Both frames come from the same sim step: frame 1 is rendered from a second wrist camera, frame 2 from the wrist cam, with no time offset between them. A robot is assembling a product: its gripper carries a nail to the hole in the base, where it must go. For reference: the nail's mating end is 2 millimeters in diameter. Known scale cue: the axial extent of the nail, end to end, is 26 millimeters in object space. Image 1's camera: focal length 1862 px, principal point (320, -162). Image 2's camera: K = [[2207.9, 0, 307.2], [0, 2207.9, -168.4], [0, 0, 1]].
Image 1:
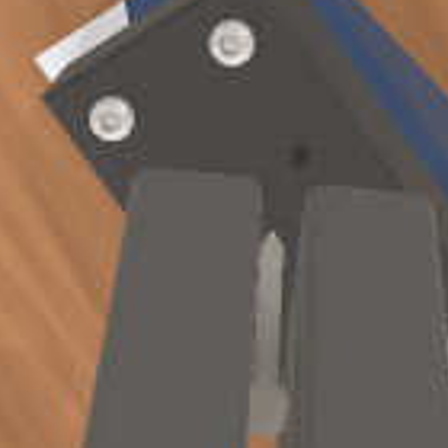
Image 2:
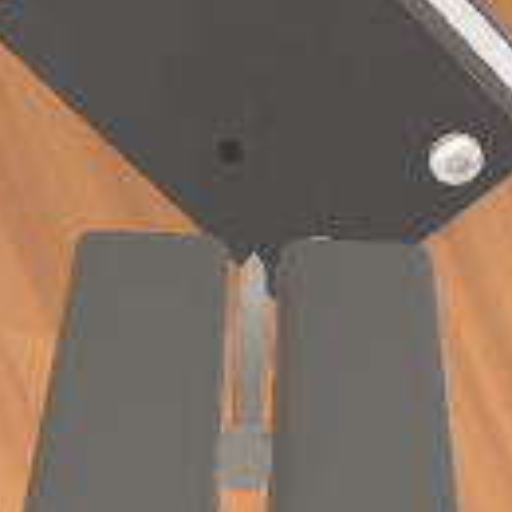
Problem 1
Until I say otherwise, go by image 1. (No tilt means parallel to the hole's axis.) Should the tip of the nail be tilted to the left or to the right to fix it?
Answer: The tip should be tilted to the right.
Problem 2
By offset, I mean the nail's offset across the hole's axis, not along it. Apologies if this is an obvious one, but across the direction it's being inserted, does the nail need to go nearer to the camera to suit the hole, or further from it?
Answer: nearer
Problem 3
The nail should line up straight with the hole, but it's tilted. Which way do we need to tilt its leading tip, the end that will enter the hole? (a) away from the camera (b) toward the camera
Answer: a
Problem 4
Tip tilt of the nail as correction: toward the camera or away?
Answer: As correction, the tip should be tilted 3° away from the camera.
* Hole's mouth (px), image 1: (299, 158)
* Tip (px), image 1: (272, 231)
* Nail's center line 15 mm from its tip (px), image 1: (268, 327)
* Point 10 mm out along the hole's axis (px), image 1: (282, 200)
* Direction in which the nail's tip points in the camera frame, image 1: [0.00, -0.33, 0.94]
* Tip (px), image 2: (253, 254)
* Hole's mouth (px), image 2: (230, 151)
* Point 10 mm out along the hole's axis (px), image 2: (245, 221)
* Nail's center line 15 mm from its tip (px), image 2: (248, 364)
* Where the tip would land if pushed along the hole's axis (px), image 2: (230, 144)
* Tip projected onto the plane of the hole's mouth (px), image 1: (298, 164)
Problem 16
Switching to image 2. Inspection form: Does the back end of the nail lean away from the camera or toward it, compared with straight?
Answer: The back end leans 7° toward the camera.
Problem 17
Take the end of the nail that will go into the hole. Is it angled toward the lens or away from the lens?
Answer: Away from the lens
